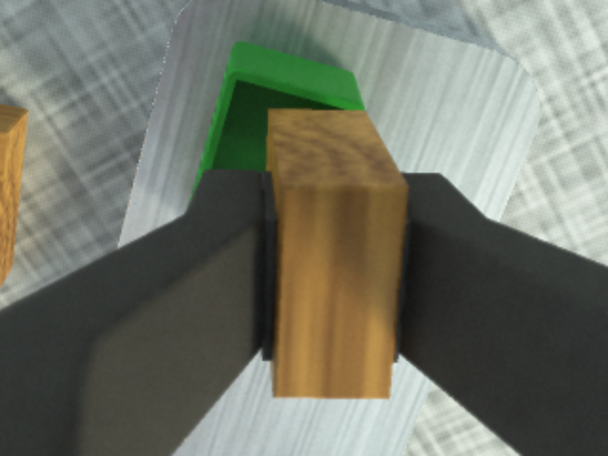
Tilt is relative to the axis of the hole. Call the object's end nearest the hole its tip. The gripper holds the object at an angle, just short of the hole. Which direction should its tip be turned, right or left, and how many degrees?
Right, 3 degrees
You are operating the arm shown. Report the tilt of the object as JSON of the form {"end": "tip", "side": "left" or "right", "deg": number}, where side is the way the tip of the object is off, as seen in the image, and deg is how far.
{"end": "tip", "side": "left", "deg": 3}
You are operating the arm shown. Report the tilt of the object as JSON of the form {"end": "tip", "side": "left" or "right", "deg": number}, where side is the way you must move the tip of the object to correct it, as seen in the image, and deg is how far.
{"end": "tip", "side": "right", "deg": 3}
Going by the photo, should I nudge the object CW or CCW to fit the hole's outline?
Nudge it 14° CW.
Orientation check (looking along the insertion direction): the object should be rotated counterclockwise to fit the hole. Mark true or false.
False
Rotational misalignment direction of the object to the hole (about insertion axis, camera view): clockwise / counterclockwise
counterclockwise
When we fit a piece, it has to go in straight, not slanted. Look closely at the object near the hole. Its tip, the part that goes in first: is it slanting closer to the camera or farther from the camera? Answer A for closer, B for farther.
B
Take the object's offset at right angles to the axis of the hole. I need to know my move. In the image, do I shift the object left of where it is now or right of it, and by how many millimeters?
Left of it, 7.1 mm
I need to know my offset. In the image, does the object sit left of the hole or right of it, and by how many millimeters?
Right of it, 7.1 mm
